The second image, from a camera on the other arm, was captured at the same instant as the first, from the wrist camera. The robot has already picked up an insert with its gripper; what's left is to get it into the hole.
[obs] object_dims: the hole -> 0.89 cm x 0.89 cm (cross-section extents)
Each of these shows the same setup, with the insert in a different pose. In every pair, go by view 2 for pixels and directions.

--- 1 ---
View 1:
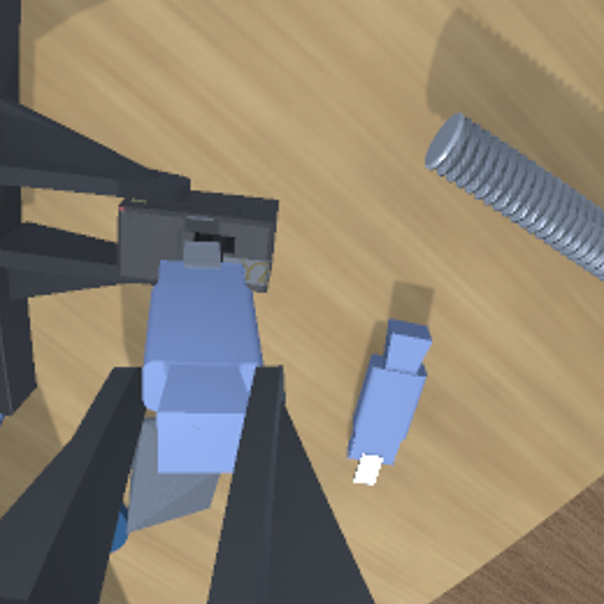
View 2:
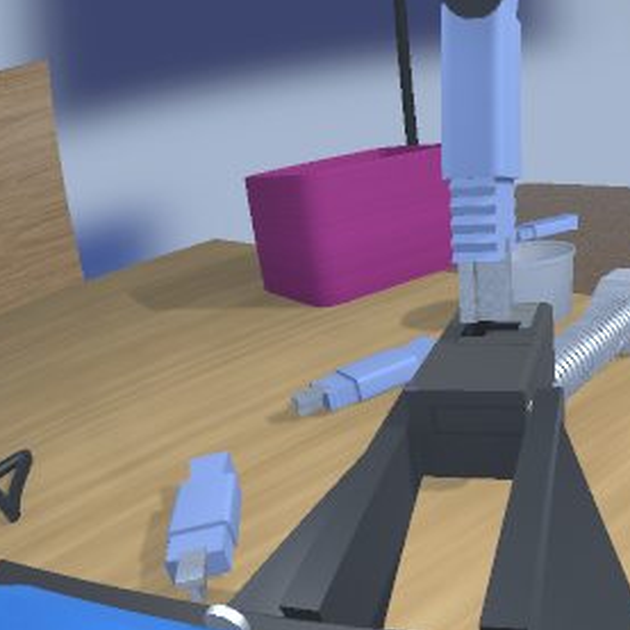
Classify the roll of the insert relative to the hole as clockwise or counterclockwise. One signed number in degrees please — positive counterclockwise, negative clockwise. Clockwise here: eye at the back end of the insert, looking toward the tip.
0
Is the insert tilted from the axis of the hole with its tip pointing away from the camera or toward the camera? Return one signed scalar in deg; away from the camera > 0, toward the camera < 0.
-10
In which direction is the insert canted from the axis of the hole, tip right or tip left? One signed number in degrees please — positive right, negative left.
-1
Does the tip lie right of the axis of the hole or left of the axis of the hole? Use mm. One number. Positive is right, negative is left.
-0.5

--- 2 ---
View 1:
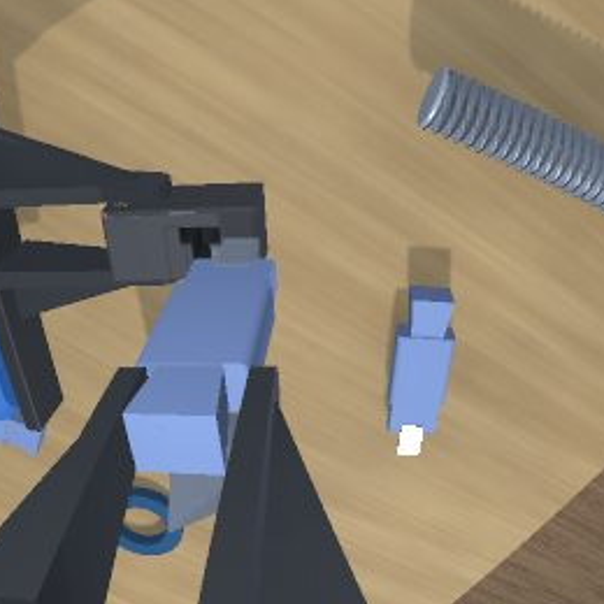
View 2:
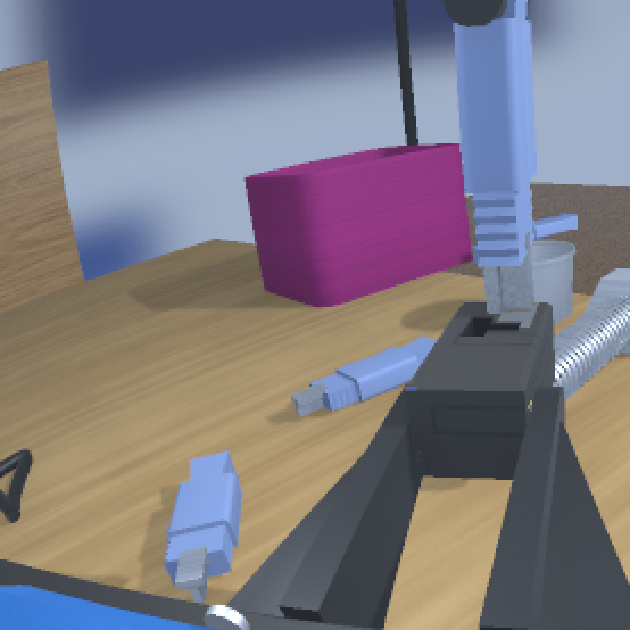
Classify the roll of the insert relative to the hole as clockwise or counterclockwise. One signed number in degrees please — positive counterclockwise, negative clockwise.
0
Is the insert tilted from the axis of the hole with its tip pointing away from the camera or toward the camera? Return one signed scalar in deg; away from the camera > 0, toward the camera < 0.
1
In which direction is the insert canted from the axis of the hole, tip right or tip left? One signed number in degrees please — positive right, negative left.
1
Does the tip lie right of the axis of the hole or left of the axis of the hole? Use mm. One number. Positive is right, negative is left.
3.8

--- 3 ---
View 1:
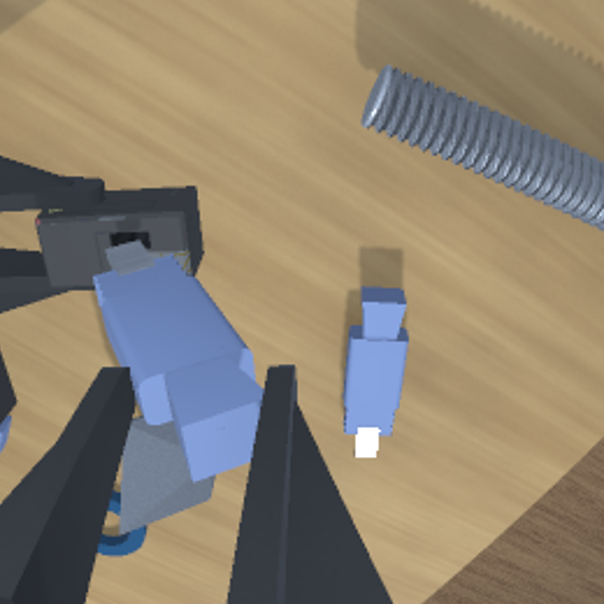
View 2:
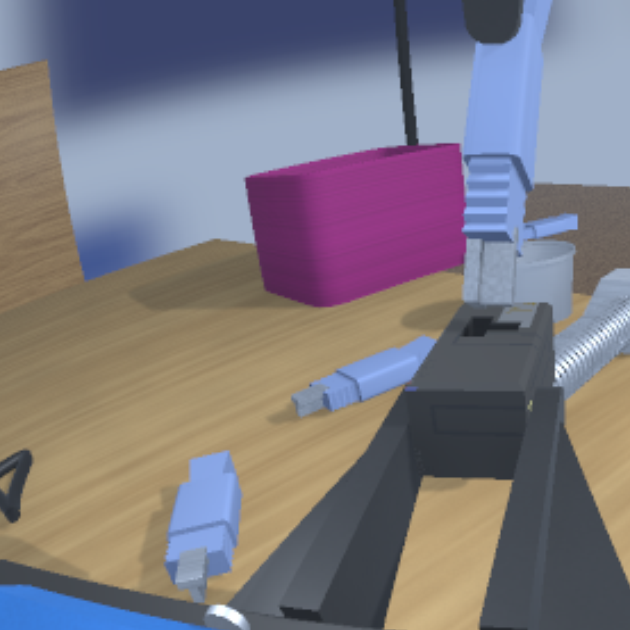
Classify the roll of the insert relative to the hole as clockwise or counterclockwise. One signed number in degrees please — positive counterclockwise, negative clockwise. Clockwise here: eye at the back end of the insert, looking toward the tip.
0
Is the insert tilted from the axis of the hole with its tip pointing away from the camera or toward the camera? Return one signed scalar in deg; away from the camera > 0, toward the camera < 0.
-28
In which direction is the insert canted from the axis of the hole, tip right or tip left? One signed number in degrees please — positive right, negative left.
-7
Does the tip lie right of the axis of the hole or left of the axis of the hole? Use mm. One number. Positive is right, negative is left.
-0.2

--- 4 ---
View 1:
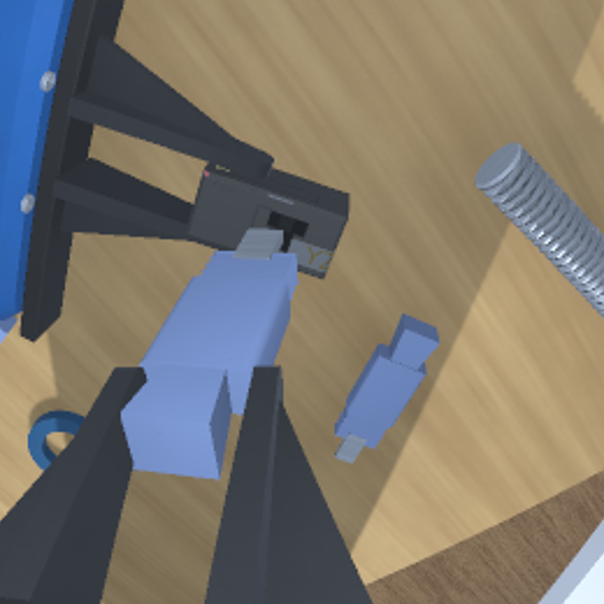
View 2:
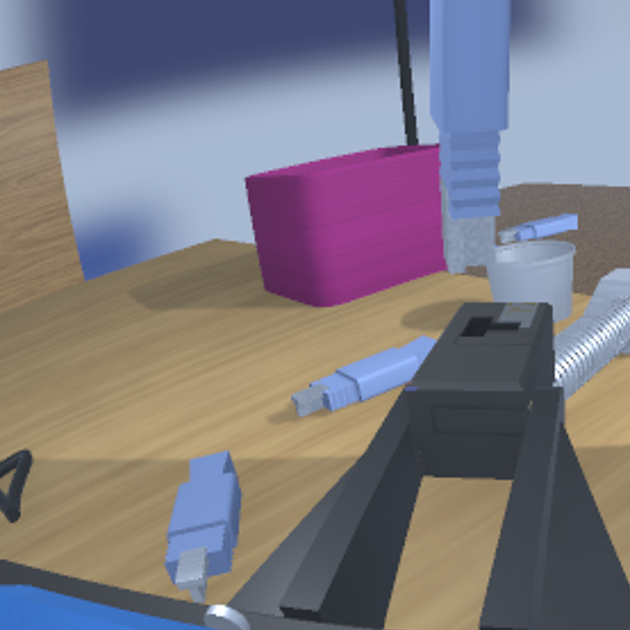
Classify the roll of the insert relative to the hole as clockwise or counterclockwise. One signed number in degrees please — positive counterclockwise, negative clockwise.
21
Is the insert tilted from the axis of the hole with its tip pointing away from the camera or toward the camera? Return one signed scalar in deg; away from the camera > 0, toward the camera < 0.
6
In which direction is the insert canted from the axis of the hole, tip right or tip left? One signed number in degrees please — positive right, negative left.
-2
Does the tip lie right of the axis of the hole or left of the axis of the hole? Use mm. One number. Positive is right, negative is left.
-3.0

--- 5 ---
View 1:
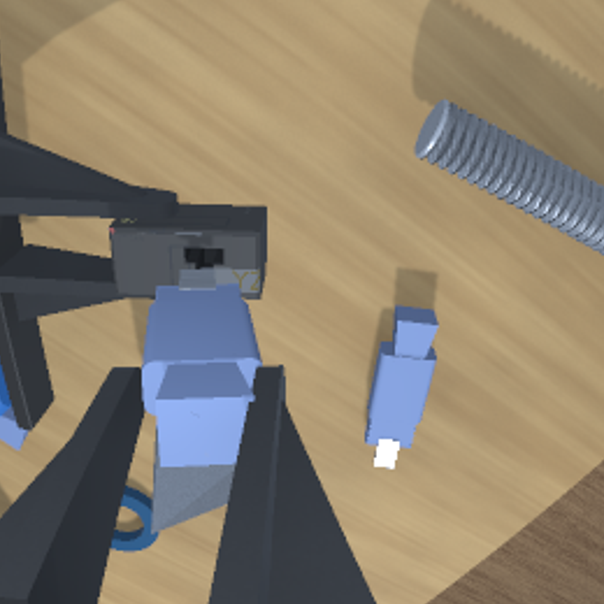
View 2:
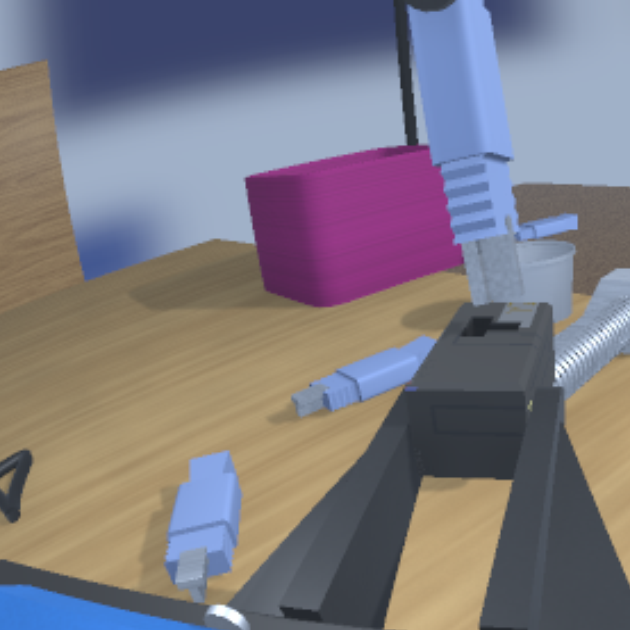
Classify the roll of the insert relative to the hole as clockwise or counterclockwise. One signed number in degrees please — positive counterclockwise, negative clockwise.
-1
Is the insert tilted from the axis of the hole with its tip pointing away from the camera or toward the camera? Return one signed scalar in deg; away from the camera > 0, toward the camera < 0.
-13
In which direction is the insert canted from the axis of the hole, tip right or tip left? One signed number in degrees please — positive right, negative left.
7
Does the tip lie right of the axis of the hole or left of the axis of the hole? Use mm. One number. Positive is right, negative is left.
1.8
